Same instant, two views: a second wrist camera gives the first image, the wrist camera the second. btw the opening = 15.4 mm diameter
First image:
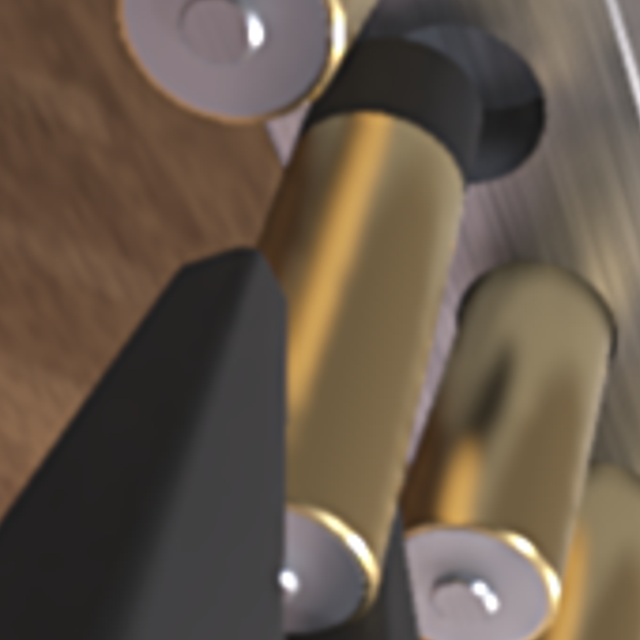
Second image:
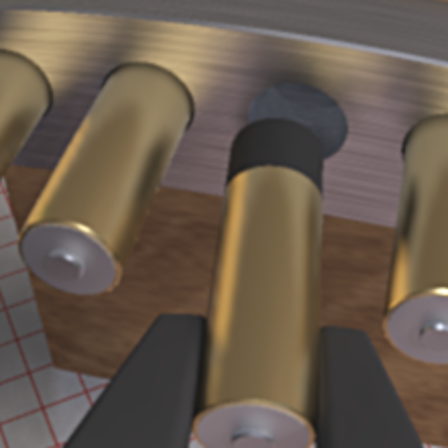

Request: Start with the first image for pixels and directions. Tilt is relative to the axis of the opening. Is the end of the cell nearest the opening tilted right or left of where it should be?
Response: left
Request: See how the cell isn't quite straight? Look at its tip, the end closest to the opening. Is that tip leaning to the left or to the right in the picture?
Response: Left
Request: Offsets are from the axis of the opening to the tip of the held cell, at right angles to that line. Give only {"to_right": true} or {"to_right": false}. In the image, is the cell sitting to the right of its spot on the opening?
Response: {"to_right": false}
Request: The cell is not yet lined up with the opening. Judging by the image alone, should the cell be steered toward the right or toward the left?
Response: Toward the right
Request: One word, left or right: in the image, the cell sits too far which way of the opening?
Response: left
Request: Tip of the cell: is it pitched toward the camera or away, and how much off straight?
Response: Toward, 6°
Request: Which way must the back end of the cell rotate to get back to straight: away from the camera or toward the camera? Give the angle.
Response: Toward the camera, 6°
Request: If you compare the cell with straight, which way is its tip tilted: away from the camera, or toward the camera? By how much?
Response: Toward the camera, 6 degrees
